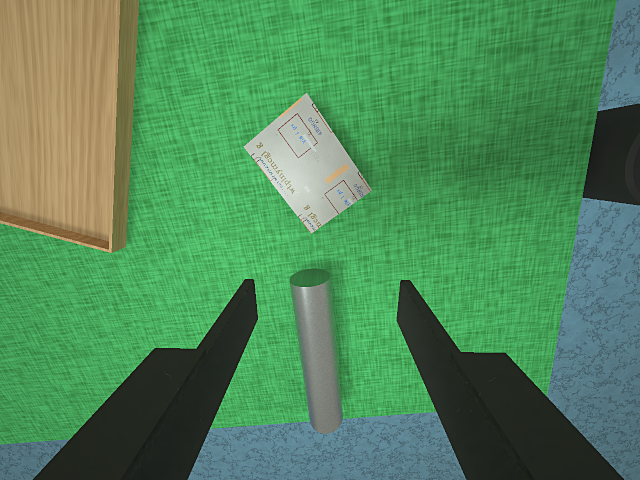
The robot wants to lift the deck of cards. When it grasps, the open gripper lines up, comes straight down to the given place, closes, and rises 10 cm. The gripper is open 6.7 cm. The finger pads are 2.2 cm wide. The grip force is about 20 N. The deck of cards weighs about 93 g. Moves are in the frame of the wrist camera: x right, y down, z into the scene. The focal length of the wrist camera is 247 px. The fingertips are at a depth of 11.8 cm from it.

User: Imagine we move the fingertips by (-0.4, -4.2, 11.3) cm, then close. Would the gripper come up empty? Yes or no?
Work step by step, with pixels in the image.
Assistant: Open fingertips: (283, 225) and (354, 225)
Their height above the table: 1.3 cm
Way in: clear.
The fingers overlap it by 0.6 cm from their tips.
They meet a corner or a slope.
That's too steep for friction to hold.
Answer: Yes

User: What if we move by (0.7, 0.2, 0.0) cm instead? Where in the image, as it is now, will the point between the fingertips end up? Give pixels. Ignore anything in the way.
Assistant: (342, 303)

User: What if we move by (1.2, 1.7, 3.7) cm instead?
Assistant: (345, 312)
